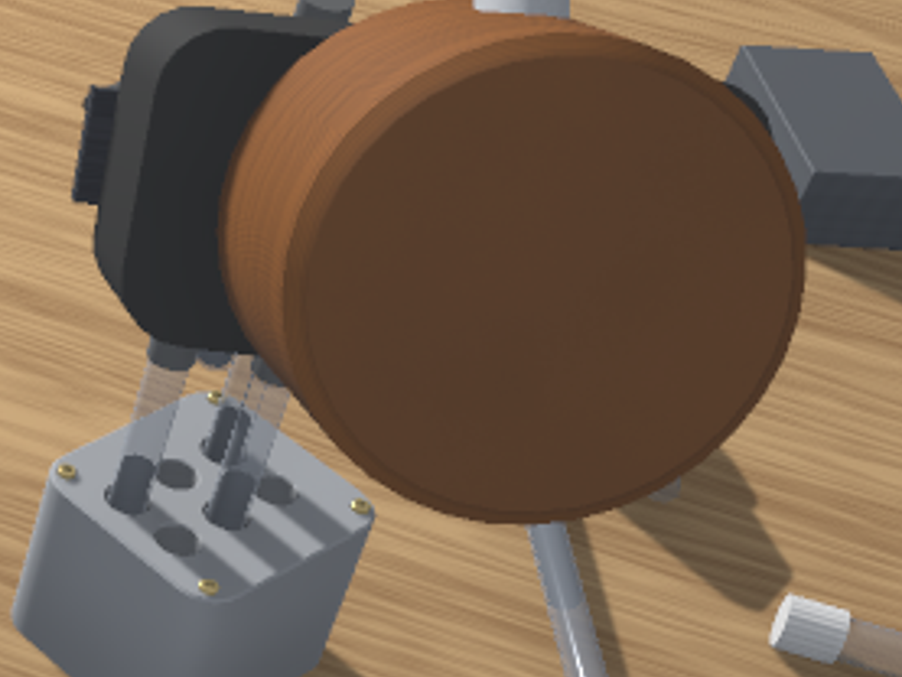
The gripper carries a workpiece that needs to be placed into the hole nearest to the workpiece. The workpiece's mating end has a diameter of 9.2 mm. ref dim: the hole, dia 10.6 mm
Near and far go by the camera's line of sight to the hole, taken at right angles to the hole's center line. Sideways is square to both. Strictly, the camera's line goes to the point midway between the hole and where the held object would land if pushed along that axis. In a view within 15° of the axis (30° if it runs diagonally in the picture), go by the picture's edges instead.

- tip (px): [213, 359]
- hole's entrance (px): [176, 474]
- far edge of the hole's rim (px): [180, 461]
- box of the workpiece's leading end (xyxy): [194, 348, 231, 371]
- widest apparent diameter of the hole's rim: 45 px
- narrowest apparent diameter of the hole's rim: 28 px
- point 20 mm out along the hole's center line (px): [196, 411]
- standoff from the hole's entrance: 36 mm
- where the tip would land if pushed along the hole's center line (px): [176, 474]
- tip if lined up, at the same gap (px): [212, 359]
